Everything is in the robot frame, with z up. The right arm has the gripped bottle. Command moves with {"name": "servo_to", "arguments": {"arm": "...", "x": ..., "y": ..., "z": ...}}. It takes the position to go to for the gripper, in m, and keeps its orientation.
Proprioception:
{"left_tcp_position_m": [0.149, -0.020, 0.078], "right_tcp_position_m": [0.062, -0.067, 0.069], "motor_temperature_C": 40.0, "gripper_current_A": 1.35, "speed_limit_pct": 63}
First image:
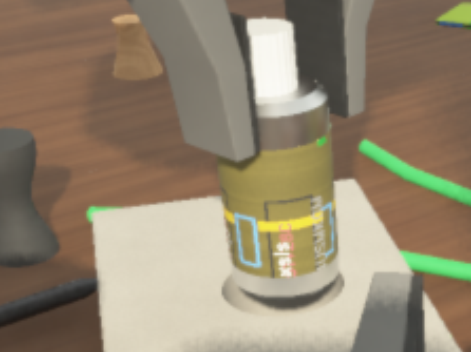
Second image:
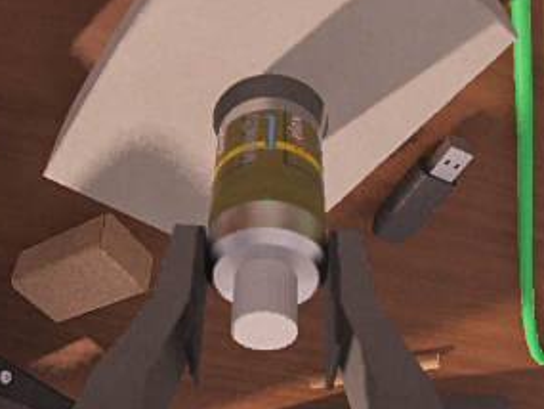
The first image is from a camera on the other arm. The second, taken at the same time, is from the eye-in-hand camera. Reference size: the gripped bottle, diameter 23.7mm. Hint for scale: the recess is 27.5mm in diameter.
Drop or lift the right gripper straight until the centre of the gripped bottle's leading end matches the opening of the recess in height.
{"name": "servo_to", "arguments": {"arm": "right", "x": 0.062, "y": -0.067, "z": 0.067}}
